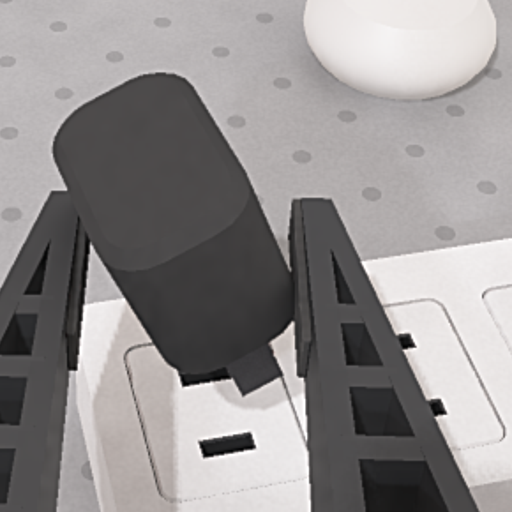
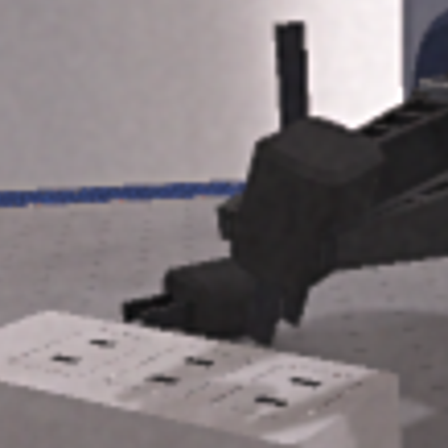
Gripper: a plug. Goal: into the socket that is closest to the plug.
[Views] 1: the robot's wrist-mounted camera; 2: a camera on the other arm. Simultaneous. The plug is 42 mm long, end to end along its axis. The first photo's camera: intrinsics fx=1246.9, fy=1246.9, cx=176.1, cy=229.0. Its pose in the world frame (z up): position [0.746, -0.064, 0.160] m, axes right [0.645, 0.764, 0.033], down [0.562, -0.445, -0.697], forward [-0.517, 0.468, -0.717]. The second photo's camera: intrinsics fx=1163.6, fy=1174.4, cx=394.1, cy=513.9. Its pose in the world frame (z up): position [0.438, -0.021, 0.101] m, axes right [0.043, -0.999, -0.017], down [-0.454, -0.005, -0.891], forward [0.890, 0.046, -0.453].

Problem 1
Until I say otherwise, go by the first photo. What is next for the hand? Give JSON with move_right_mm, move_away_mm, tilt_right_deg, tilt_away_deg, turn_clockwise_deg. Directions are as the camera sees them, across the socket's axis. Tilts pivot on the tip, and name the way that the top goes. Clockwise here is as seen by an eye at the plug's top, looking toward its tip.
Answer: {"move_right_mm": -3.1, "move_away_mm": -1.2, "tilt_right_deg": 20, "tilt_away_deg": 7, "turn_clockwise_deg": 7}

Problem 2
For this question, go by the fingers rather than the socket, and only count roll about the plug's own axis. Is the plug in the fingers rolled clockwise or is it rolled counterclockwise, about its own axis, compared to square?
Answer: Counterclockwise
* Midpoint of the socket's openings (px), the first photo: (216, 409)
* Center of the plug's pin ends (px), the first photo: (244, 349)
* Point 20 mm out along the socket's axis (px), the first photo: (224, 320)
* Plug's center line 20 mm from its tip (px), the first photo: (199, 266)
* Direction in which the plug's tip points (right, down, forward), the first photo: [0.32, 0.60, 0.73]
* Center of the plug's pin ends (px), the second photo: (271, 331)
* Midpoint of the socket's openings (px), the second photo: (288, 391)
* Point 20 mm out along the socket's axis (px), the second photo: (282, 299)
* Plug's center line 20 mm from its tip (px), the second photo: (295, 245)
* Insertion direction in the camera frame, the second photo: [0.02, 0.89, 0.45]
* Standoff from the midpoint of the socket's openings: 13 mm
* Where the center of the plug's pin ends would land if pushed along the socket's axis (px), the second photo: (275, 389)
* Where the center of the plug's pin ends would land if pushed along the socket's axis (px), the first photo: (237, 405)

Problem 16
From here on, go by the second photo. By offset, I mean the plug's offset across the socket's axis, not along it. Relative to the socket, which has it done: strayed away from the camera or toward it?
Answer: away
